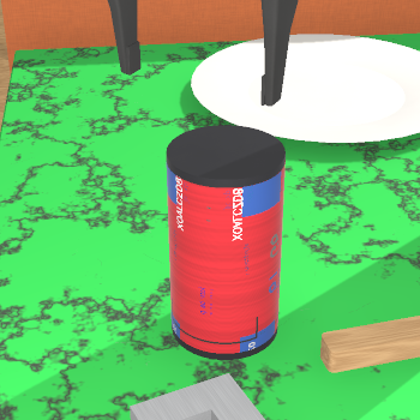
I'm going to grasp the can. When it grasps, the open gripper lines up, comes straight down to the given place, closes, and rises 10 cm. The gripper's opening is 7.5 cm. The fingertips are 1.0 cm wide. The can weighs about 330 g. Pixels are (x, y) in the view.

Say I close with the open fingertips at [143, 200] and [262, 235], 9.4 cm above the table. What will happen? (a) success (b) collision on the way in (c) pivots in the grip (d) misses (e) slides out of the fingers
e
